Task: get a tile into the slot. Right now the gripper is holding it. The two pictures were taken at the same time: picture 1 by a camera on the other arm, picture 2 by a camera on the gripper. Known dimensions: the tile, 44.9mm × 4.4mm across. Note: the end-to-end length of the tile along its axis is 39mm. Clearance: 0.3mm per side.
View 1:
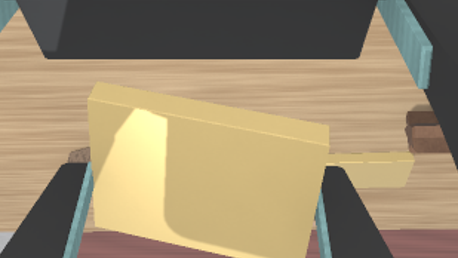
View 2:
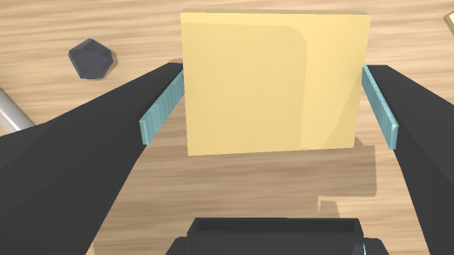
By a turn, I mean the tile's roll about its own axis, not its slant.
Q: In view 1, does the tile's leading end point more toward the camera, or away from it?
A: toward
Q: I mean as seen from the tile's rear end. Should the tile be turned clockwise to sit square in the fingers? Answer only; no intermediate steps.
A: yes
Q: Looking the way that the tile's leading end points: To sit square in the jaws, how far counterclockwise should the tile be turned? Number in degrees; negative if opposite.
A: -10
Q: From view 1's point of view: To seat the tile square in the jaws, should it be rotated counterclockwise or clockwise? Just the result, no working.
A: counterclockwise
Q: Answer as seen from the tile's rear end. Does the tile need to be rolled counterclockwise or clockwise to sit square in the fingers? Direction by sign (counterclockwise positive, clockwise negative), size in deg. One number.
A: -10
